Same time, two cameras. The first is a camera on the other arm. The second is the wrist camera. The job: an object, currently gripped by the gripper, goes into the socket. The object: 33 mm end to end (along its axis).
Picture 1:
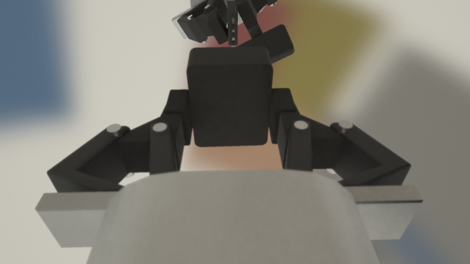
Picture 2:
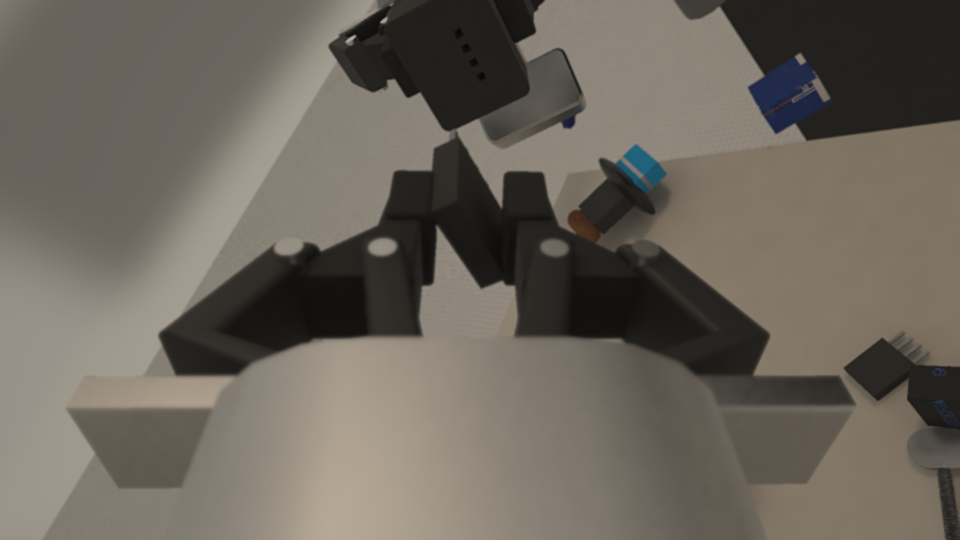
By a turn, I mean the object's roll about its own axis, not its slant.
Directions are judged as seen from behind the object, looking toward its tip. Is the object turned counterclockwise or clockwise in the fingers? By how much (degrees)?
counterclockwise, 28°
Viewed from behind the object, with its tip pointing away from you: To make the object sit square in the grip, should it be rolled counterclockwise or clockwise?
clockwise
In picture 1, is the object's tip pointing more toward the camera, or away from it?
toward
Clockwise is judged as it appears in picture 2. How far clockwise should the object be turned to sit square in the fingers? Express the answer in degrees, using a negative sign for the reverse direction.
28
